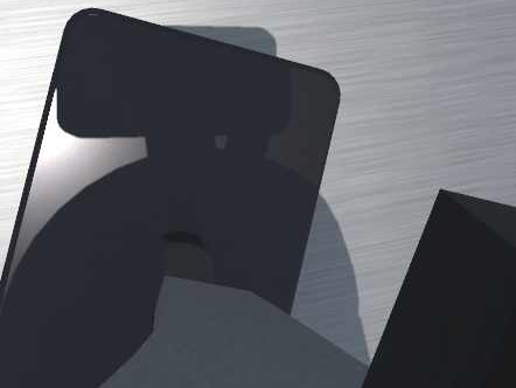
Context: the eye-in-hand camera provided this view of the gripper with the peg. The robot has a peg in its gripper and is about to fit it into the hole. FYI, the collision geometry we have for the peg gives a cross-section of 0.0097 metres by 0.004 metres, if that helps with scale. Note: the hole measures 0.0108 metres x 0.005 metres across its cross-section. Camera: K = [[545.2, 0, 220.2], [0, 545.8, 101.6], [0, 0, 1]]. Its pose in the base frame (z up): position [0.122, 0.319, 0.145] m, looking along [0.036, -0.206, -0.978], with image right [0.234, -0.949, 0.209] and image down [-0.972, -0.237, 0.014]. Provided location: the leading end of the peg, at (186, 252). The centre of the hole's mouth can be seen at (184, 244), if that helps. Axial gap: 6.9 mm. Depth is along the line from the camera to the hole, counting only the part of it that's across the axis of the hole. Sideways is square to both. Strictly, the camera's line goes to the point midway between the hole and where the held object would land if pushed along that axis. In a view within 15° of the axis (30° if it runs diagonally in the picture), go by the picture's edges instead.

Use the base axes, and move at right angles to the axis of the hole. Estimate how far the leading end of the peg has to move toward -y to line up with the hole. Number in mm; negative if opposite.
1
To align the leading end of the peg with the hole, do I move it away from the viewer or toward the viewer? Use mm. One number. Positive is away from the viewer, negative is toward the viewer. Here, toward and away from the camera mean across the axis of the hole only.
1
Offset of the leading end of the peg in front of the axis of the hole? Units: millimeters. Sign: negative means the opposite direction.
1
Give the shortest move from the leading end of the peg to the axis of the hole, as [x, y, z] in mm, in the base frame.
[-0.3, -0.8, 0.0]
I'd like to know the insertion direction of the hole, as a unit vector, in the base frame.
[0.00, 0.00, -1.00]
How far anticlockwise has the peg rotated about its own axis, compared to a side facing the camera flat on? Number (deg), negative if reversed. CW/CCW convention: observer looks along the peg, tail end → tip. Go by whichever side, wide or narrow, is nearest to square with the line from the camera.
-21
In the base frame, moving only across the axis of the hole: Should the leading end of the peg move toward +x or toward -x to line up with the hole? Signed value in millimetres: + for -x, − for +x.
0
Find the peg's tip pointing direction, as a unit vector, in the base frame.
[0.25, -0.03, -0.97]
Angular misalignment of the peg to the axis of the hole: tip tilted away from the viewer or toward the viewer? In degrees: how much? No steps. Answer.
10° toward
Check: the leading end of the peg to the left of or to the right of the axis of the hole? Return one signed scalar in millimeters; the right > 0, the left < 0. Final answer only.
0
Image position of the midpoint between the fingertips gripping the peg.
(182, 331)
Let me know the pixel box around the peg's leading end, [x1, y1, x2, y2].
[163, 242, 209, 261]
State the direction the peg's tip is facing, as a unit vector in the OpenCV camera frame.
[-0.12, -0.25, 0.96]
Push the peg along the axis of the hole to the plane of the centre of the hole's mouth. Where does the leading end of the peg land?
(181, 243)
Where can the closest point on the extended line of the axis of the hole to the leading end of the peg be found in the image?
(189, 254)
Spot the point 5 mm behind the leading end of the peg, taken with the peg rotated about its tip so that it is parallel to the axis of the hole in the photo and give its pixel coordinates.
(190, 259)
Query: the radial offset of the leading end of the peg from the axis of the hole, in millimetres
1
